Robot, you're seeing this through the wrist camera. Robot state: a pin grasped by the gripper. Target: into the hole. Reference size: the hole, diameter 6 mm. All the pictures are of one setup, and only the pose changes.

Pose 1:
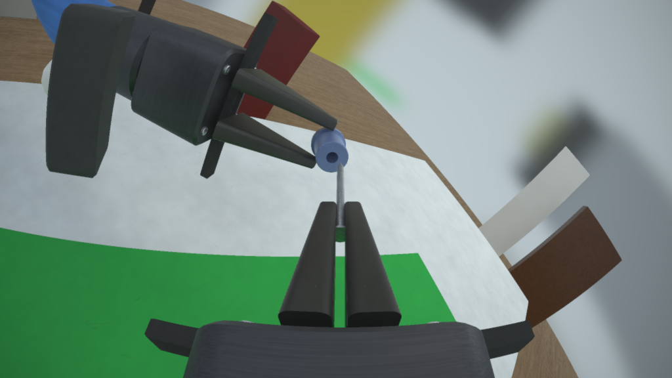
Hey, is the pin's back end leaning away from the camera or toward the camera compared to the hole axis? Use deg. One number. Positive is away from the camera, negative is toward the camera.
5

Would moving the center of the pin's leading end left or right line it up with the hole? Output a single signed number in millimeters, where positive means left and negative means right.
3.0

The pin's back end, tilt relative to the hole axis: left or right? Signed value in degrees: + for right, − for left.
-9
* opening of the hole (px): (332, 157)
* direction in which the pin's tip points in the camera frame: [0.01, -0.57, 0.82]

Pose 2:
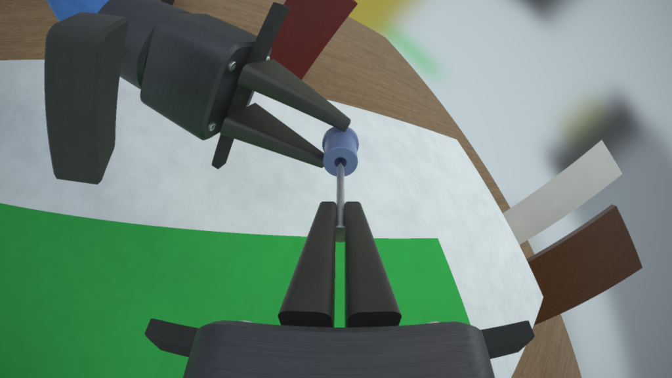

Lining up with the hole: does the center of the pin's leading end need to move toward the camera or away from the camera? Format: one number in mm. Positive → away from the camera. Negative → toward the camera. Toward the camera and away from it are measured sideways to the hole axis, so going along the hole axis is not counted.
0.0

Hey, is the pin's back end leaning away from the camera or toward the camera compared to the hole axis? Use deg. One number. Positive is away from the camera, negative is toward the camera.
0

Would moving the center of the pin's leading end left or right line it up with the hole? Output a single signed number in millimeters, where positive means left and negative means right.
0.0

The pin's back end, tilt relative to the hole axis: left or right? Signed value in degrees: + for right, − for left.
0
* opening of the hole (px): (340, 162)
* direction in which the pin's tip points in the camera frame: [0.01, -0.57, 0.82]

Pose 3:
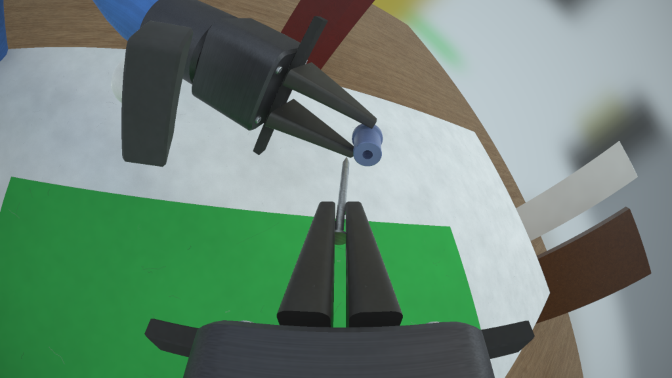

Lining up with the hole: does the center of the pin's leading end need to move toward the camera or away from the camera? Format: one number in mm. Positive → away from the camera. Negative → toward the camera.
14.0

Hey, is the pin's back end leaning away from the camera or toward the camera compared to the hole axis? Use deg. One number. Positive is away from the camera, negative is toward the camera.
3

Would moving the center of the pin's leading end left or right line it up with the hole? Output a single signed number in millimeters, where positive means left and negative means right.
-10.6

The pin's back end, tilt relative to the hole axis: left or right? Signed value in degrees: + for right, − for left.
0
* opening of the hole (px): (367, 154)
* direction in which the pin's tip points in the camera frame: [0.09, -0.65, 0.75]

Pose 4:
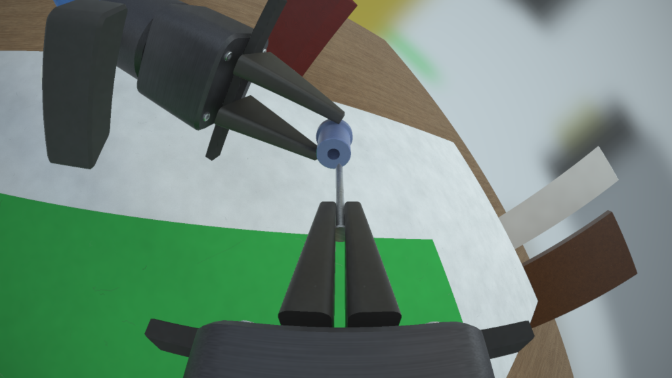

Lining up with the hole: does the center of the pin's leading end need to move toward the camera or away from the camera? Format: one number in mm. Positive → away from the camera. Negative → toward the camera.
-3.8

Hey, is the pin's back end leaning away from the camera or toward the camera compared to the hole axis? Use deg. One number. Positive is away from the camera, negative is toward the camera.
0

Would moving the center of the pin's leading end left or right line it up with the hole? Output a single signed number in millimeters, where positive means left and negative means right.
2.8

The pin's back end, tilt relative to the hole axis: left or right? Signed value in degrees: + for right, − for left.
1
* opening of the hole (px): (333, 154)
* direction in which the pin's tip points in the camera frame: [0.00, -0.57, 0.82]
